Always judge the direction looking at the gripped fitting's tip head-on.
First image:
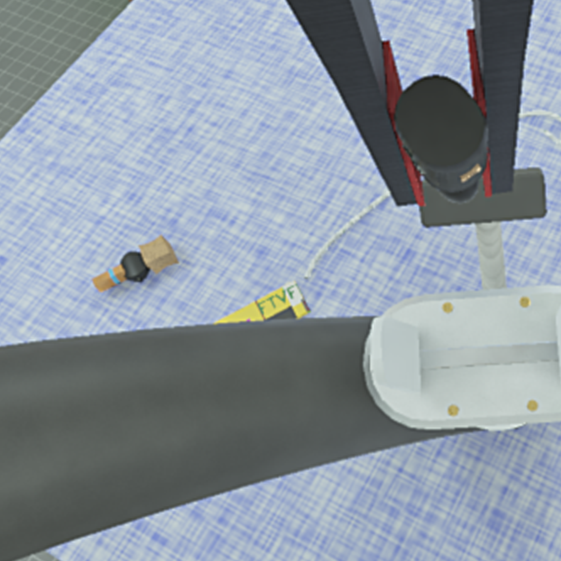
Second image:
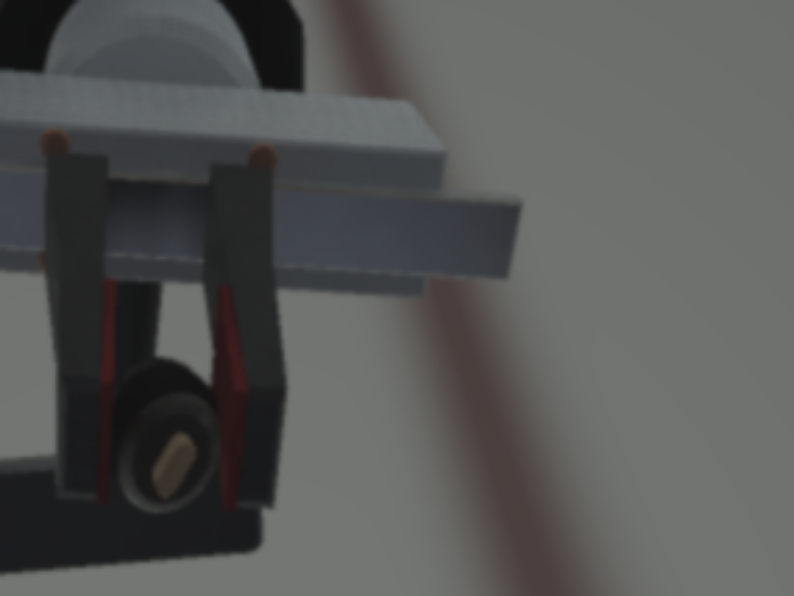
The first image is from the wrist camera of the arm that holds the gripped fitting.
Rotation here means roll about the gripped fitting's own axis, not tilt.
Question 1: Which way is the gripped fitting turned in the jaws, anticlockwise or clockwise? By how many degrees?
28° clockwise
